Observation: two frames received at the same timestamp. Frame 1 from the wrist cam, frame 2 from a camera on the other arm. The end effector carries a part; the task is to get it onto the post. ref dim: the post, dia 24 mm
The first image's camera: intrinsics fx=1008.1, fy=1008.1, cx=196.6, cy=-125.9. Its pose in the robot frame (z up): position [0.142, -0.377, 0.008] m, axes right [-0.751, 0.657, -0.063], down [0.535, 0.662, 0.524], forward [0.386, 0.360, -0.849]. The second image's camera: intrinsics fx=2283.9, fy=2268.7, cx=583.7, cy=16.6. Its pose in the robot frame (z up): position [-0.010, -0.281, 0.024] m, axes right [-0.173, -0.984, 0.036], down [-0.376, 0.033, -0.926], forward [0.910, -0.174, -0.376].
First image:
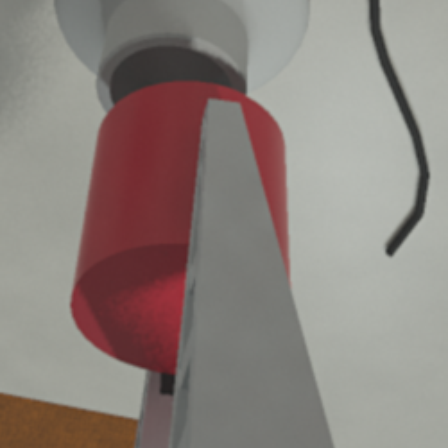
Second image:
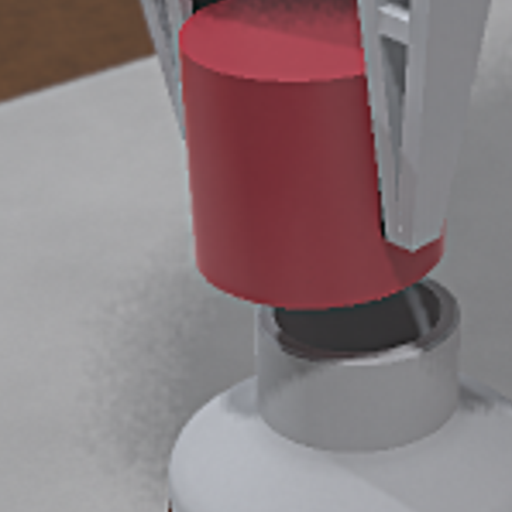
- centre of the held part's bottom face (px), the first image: [190, 147]
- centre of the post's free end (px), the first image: [170, 92]
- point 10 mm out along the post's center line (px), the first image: [165, 140]
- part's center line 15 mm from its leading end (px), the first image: [185, 231]
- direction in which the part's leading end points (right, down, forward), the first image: [0.04, -0.55, 0.83]
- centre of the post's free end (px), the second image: [357, 309]
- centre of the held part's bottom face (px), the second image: [321, 249]
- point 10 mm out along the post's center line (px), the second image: [357, 234]
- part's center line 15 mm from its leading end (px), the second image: [314, 131]
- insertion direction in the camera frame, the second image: [-0.04, 0.93, 0.38]
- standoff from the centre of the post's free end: 8.9 mm
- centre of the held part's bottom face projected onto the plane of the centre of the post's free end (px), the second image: [321, 317]
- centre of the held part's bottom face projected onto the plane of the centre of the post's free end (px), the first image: [194, 105]
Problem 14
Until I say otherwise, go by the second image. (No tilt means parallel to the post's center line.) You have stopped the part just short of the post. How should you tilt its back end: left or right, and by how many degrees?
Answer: Right, 2°
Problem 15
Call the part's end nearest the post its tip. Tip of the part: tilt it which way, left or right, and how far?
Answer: 2° to the left
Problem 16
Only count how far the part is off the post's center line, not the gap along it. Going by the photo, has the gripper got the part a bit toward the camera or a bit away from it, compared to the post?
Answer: A bit toward the camera, 1.6 mm.
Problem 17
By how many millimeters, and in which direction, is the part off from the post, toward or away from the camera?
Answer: 1.6 mm toward the camera
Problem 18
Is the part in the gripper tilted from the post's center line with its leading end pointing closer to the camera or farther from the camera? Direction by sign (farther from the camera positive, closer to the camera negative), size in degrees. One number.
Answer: 0
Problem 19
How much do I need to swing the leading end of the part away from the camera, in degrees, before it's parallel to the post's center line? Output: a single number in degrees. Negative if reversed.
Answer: 0
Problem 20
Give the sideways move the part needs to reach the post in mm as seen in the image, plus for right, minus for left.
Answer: +4.2 mm
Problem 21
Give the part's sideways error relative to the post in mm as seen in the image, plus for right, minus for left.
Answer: -4.2 mm
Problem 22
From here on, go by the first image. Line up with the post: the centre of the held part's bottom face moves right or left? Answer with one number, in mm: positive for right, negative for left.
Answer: -4.0
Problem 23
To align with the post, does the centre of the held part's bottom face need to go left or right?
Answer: left
